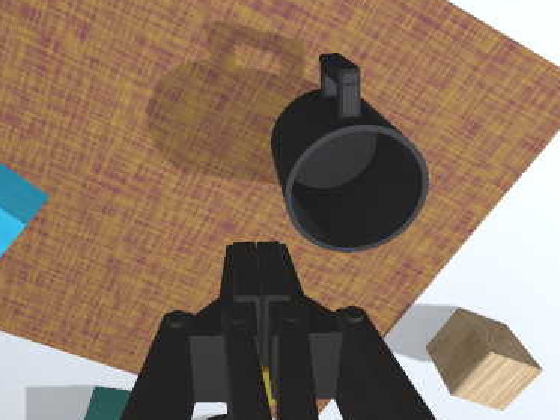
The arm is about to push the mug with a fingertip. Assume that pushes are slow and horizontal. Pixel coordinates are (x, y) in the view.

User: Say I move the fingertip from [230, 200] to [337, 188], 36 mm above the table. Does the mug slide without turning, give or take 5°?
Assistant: No.
